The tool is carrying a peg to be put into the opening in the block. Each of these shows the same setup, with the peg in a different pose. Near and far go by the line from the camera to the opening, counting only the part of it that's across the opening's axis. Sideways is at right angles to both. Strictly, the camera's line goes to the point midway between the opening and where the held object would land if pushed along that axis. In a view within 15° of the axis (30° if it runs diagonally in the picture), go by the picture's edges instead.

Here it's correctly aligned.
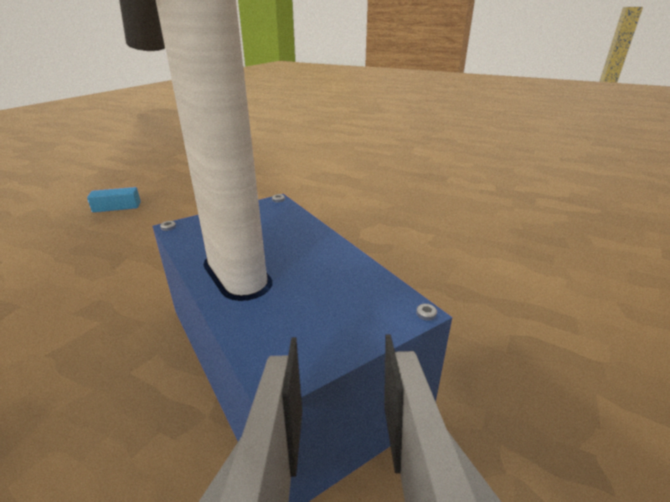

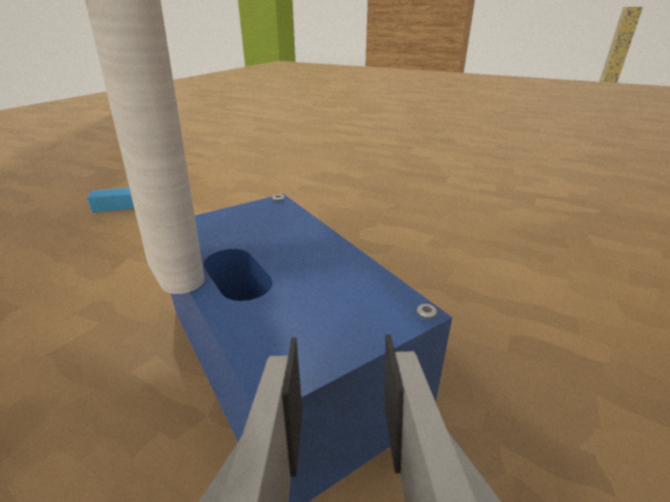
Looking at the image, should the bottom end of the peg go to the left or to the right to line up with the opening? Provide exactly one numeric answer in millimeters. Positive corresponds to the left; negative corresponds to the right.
-20.0

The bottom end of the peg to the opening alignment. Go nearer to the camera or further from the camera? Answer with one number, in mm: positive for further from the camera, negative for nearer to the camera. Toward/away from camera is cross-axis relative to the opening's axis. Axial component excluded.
-8.6

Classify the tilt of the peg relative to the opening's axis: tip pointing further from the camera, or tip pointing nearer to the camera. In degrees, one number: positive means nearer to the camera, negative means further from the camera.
0
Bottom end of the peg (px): (175, 269)
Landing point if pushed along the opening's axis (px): (175, 271)
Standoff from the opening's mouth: 0.8 mm

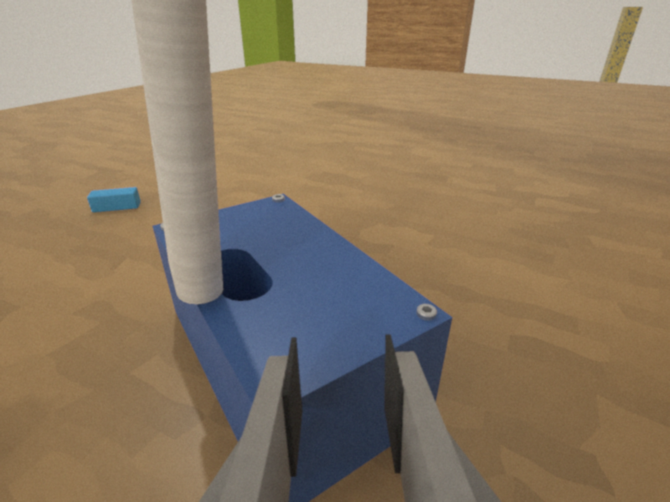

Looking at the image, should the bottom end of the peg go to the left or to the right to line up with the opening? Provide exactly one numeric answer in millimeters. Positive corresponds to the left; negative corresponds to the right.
-13.5

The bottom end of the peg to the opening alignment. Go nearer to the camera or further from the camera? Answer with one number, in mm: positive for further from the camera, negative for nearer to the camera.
3.0

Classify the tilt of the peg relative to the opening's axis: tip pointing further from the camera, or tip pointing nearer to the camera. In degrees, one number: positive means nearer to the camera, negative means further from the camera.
-3
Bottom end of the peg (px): (194, 274)
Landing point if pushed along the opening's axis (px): (197, 285)
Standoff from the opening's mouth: 4.5 mm

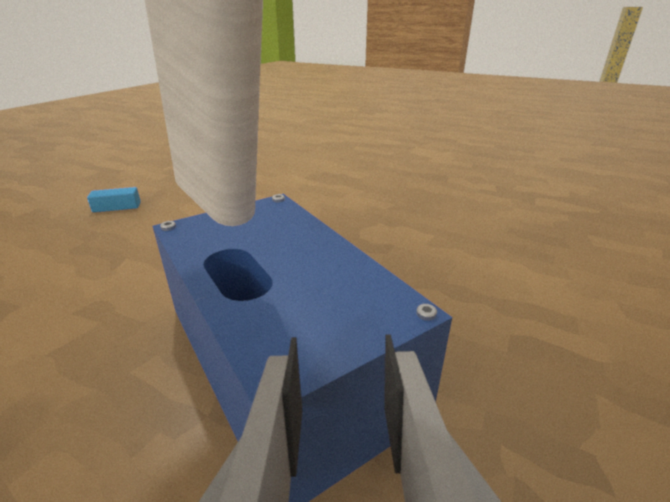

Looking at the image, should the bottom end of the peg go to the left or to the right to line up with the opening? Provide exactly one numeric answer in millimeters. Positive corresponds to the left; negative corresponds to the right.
-2.9

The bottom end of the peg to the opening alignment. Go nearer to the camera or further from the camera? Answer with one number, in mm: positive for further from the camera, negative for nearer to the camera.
-1.9

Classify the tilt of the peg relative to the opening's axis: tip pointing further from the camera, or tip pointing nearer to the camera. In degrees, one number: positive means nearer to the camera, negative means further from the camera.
-22
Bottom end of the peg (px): (214, 192)
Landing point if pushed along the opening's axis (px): (228, 270)
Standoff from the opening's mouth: 29.8 mm

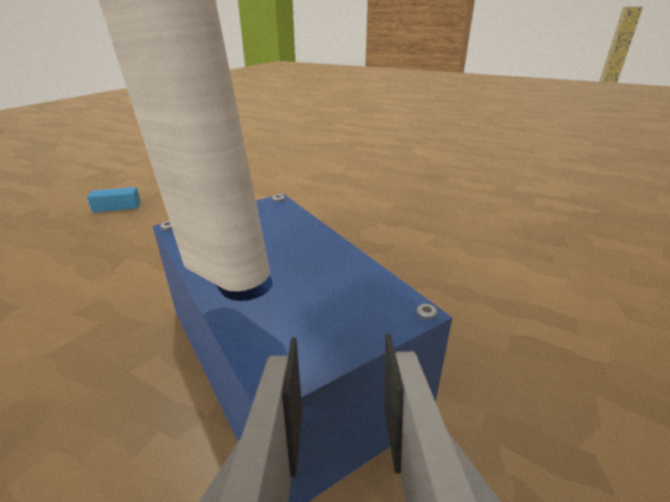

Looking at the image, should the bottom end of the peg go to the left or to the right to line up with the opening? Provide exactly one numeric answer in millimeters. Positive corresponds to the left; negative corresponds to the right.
-3.2

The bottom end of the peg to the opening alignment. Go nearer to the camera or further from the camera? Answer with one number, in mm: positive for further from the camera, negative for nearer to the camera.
21.3

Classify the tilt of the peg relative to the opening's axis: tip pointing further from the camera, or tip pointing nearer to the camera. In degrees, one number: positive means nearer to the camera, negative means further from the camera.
3
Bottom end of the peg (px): (225, 266)
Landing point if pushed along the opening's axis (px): (233, 311)
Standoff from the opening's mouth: 16.8 mm
